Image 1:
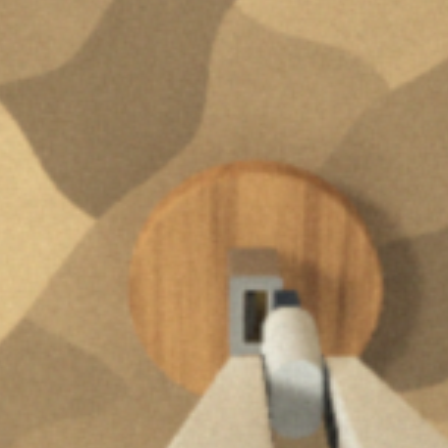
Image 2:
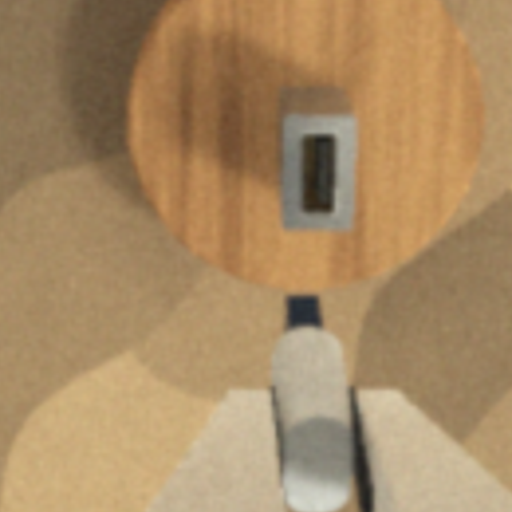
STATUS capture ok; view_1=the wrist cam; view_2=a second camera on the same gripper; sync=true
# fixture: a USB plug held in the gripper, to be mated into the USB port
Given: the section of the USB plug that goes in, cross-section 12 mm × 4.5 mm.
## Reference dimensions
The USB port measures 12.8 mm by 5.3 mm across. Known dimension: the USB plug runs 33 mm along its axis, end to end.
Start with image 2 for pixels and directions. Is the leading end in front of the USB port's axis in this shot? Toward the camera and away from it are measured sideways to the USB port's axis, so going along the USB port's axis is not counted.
No
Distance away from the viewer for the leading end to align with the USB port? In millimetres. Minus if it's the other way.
-12
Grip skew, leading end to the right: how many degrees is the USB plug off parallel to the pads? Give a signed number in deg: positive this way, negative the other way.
0
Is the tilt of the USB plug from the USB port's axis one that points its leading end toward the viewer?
Yes
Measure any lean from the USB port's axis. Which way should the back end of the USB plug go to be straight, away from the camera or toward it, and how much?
Toward the camera, 3 degrees.
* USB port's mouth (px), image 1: (255, 317)
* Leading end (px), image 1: (284, 320)
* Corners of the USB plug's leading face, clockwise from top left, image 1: (273, 289), (298, 289), (296, 350), (271, 350)
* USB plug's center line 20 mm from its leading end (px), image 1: (291, 364)
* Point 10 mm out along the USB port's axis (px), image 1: (257, 337)
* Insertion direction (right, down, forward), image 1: [0.00, -0.40, 0.92]
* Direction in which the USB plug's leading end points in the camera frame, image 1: [0.00, -0.35, 0.94]
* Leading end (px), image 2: (300, 333)
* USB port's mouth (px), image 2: (318, 174)
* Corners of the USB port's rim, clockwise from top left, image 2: (302, 133), (337, 133), (334, 213), (300, 213)
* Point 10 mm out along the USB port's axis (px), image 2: (323, 195)
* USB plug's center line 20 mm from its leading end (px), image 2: (310, 408)
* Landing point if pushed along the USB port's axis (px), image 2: (289, 253)
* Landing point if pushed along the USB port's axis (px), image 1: (276, 260)
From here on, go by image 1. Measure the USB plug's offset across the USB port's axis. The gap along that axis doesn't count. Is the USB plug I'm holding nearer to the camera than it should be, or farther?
It's nearer than it should be.
